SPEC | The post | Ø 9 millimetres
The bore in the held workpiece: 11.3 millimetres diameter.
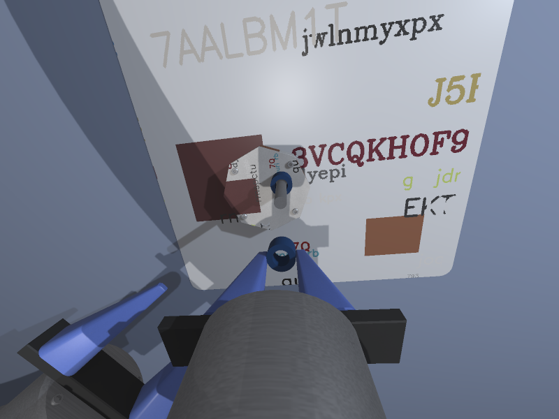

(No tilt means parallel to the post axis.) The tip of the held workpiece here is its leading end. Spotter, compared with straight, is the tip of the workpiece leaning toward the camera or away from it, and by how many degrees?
Away from the camera, 9°
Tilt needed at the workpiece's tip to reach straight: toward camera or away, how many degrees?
Toward, 9°
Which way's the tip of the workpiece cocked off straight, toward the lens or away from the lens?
Away
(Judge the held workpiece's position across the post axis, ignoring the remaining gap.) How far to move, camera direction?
34.1 mm toward the camera.
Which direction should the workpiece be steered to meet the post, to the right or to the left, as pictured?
It should be steered to the left.
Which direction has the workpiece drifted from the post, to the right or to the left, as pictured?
It has drifted to the right.
